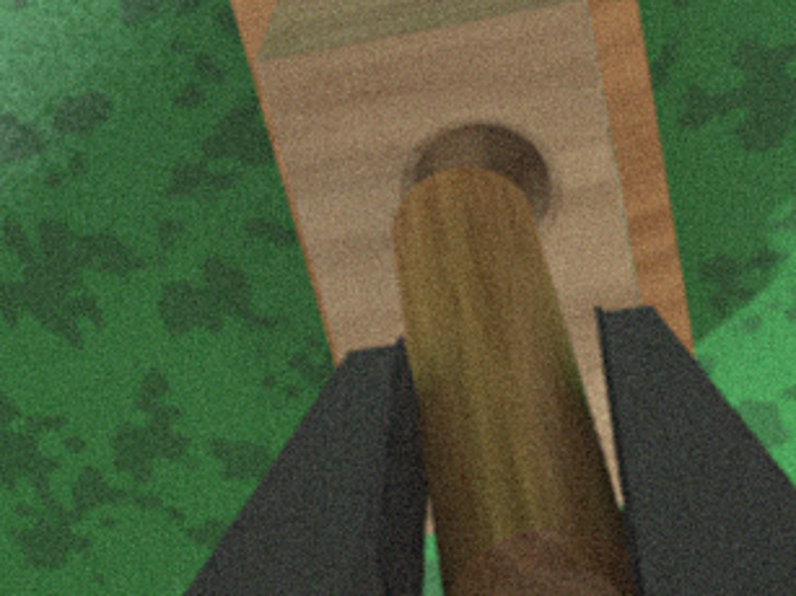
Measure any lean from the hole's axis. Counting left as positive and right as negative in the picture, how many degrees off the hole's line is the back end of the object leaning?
-7°

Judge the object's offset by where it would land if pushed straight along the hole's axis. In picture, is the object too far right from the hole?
No
